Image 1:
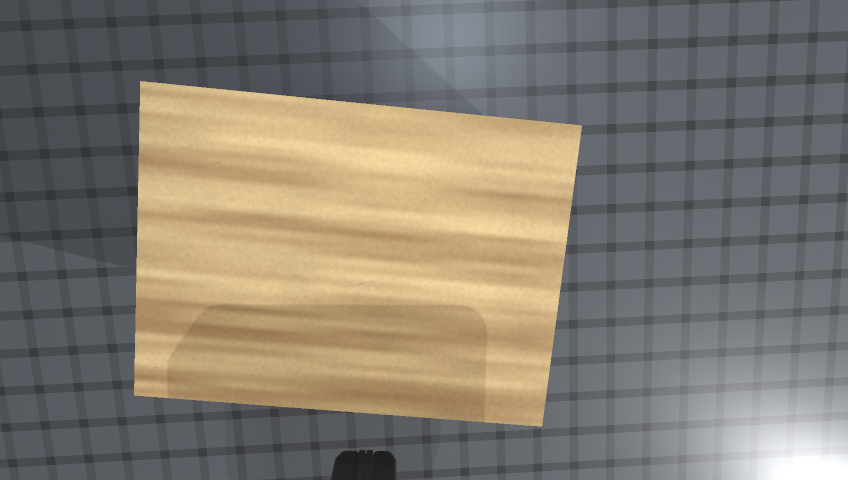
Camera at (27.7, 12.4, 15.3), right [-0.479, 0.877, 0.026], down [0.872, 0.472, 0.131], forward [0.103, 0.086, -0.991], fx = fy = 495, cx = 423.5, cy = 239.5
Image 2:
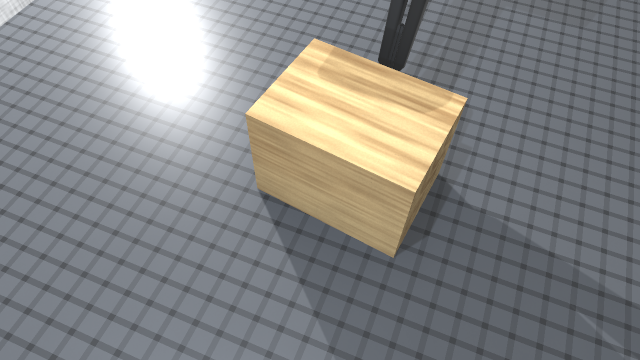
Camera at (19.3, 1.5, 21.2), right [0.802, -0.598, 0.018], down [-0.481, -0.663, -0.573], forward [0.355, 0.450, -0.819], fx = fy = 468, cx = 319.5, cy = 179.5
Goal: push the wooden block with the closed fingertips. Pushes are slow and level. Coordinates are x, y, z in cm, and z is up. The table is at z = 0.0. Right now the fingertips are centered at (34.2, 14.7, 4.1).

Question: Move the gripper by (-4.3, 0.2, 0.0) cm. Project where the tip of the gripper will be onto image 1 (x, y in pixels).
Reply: (460, 308)

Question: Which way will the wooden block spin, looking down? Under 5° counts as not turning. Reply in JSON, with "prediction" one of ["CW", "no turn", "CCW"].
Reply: {"prediction": "CCW"}
